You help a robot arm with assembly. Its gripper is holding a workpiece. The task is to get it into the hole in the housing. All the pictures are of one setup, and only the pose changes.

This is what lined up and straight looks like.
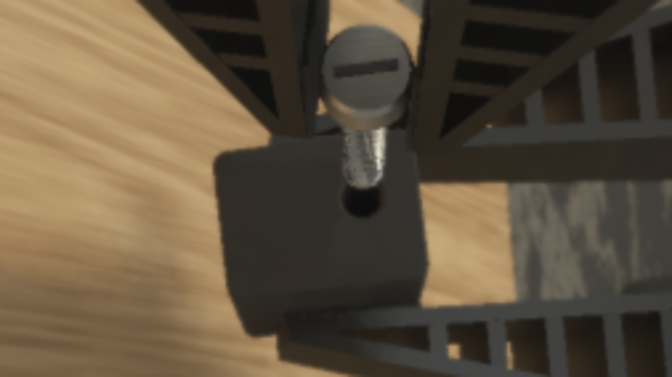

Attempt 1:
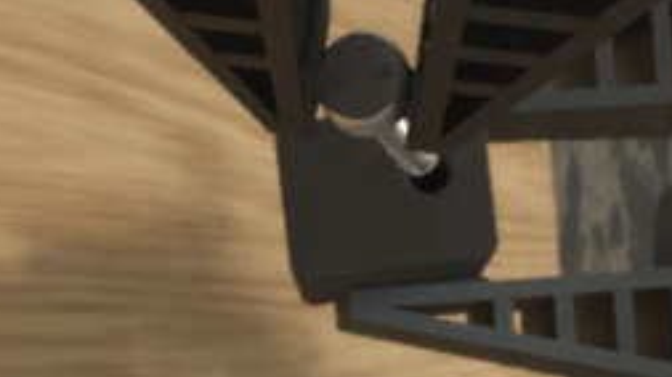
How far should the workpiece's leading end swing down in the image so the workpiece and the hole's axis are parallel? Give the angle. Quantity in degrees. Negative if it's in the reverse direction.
-1

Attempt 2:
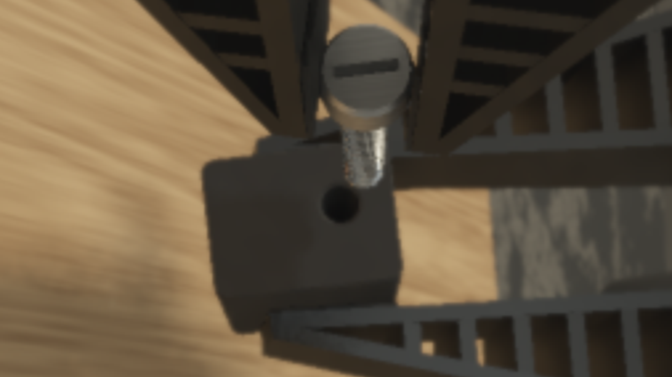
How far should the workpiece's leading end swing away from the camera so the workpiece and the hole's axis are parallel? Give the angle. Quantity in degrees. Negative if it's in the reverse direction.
0

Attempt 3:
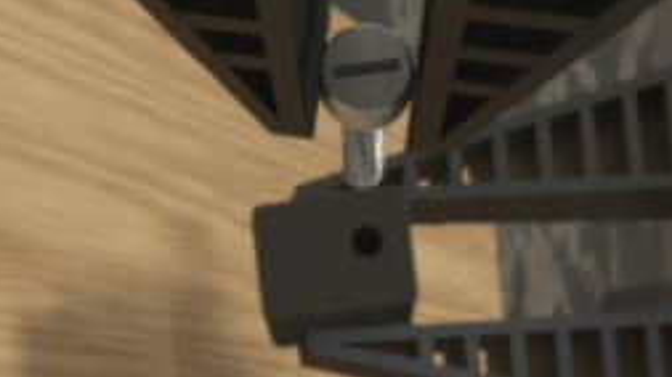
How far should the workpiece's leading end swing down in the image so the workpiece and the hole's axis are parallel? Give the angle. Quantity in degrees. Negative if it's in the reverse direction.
0

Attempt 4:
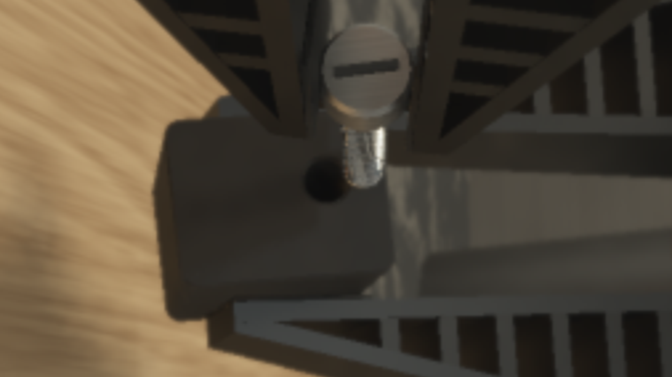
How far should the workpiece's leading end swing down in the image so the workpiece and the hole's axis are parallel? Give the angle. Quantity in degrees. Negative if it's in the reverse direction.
-2

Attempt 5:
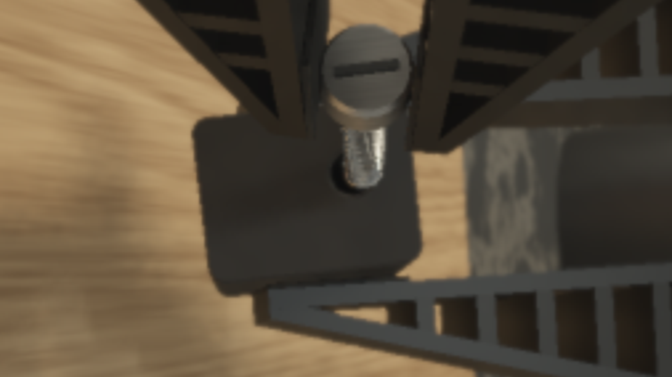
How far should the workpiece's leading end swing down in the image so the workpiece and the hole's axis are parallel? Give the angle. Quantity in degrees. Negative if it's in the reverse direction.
-9

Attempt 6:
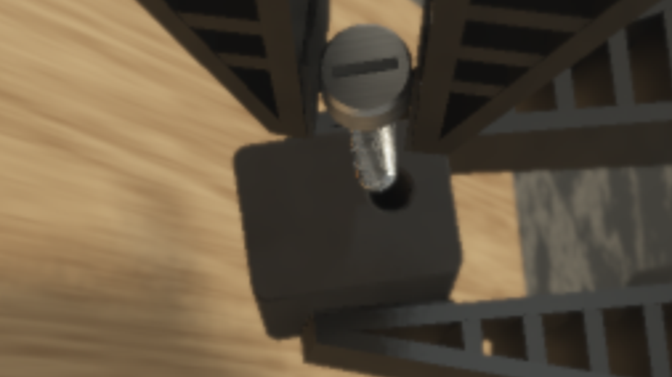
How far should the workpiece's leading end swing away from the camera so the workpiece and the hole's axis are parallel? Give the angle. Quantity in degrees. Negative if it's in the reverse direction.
1

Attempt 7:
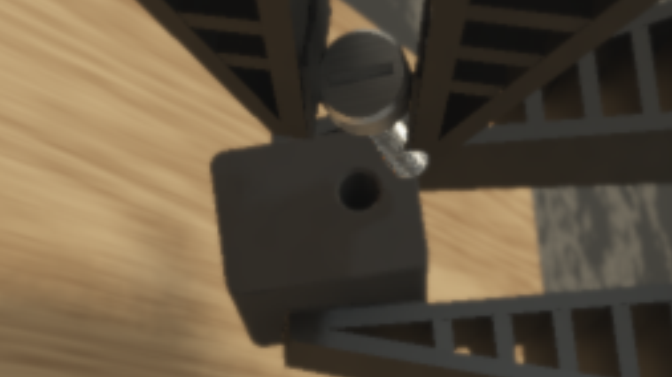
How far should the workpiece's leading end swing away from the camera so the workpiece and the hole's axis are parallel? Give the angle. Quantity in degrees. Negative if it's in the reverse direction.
-7
